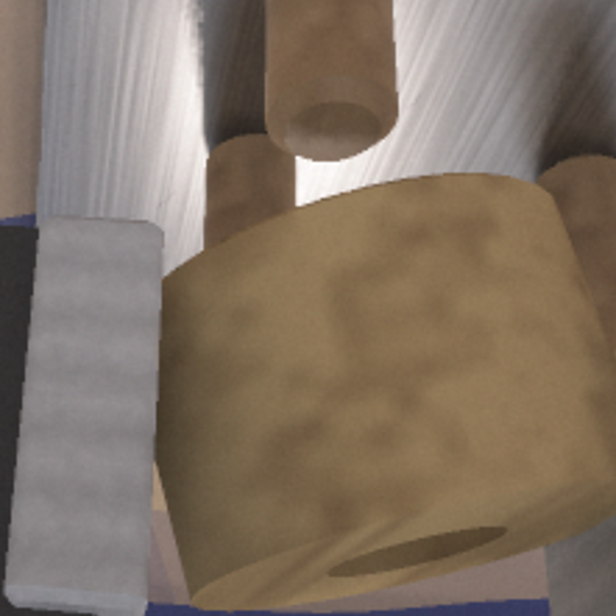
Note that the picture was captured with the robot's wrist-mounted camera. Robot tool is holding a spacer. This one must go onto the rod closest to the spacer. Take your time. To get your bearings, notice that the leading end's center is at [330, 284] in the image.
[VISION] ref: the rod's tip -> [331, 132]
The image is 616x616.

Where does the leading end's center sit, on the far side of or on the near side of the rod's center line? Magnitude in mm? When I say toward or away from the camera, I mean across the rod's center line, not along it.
Near side, 0.6 mm
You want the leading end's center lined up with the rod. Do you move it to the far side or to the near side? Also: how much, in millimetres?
Far side, 0.6 mm
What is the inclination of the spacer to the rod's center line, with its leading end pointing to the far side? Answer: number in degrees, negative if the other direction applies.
-12
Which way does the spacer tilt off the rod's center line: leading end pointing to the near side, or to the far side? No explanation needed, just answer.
Near side
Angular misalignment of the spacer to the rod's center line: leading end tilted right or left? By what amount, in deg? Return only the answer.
Left, 14°
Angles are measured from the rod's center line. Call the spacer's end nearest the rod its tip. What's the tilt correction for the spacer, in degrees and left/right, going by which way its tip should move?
14° right
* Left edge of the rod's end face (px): [283, 137]
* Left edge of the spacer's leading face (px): [126, 342]
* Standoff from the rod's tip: 11.2 mm
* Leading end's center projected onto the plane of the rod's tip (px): [327, 127]
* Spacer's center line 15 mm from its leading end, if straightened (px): [337, 531]
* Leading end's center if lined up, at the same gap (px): [335, 289]
